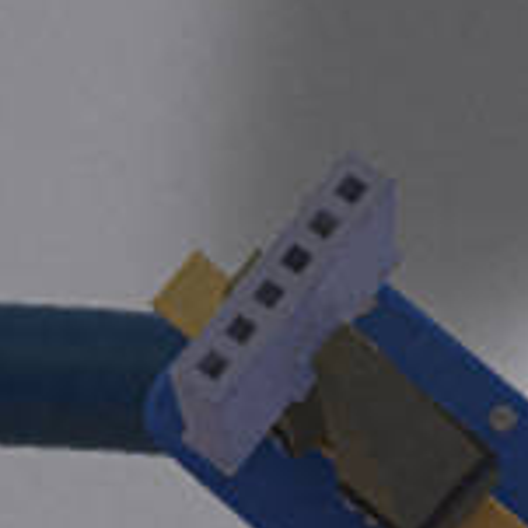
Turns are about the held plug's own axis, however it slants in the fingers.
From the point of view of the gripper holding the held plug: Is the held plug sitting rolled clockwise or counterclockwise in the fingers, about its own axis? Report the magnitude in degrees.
clockwise, 5°
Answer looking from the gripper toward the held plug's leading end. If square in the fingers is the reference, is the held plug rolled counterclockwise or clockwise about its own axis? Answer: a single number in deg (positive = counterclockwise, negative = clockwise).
-5
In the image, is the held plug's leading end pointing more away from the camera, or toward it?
toward
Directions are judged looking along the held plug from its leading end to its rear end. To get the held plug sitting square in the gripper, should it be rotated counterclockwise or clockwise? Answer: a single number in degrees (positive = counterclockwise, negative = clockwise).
-5
